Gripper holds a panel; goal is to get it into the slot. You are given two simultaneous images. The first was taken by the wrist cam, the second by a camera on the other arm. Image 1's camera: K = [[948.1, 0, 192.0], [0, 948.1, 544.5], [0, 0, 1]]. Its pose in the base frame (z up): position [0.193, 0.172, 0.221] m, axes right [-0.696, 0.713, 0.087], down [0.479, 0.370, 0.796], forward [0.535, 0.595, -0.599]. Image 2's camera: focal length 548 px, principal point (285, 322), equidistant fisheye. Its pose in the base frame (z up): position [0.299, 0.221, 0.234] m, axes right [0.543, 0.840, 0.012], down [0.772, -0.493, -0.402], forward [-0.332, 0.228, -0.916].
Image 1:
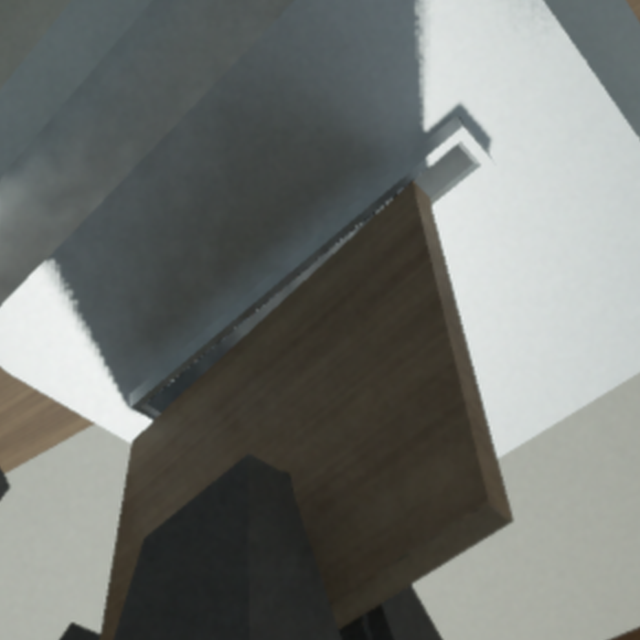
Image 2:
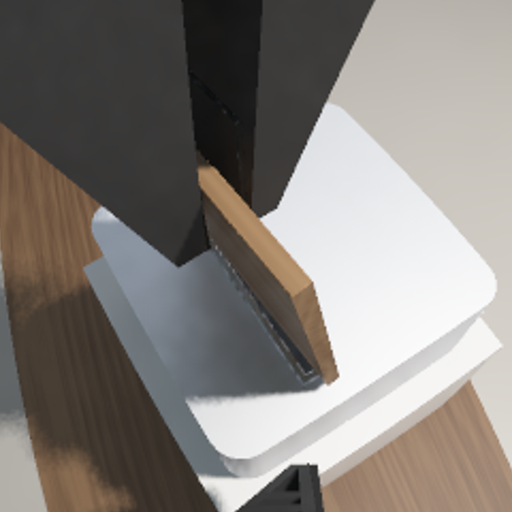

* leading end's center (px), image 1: (264, 332)
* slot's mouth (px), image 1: (293, 298)
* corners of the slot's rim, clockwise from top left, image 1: (146, 406), (458, 146), (475, 165), (164, 417)
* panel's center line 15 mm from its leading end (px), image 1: (263, 393)
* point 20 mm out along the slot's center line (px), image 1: (316, 396)
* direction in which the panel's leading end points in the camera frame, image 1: [0.06, -0.71, 0.70]
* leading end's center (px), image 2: (261, 291)
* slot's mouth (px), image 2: (248, 276)
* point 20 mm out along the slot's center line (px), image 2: (244, 233)
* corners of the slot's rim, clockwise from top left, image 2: (188, 202), (200, 195), (319, 364), (306, 373)
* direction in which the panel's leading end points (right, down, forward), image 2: [0.15, 0.29, 0.94]
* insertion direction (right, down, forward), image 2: [-0.01, 0.40, 0.92]
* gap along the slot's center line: 1.6 mm
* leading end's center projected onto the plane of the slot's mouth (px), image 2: (261, 294)
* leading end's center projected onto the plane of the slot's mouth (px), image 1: (262, 324)
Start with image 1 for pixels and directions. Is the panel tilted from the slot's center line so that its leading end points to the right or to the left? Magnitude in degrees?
6.2° right
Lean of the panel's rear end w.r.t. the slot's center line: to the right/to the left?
left
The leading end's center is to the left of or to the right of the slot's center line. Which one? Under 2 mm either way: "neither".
left
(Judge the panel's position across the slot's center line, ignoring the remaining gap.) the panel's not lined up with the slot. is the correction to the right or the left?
to the right
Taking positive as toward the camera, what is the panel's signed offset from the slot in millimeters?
-3.3 mm
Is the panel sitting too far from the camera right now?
Yes
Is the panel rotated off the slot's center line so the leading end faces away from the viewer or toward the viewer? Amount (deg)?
9.5° away
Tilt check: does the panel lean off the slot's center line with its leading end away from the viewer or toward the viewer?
away
